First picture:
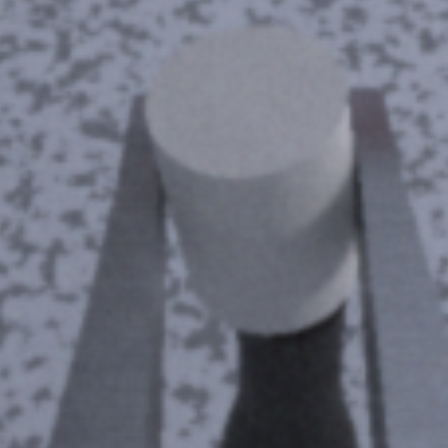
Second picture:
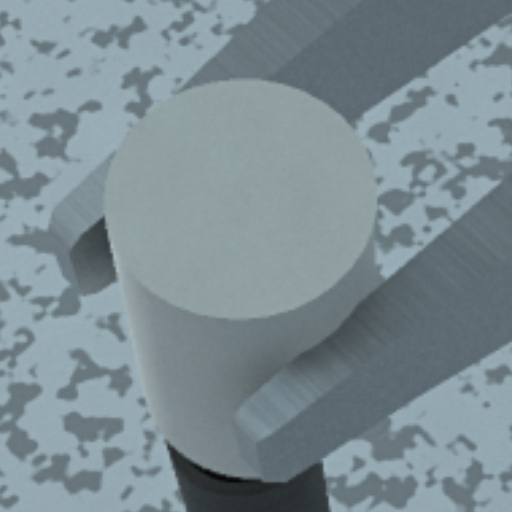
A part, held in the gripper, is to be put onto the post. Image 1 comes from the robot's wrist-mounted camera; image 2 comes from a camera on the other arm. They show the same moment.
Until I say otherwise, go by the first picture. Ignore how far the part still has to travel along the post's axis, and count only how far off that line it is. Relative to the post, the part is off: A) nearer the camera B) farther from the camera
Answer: A
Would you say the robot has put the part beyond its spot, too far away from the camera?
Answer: No
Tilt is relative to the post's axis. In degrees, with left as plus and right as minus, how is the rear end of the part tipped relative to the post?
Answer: +5°
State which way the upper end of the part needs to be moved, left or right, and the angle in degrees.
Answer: Right, 5 degrees
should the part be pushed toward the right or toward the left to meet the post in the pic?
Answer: toward the right
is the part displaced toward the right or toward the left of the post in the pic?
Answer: toward the left
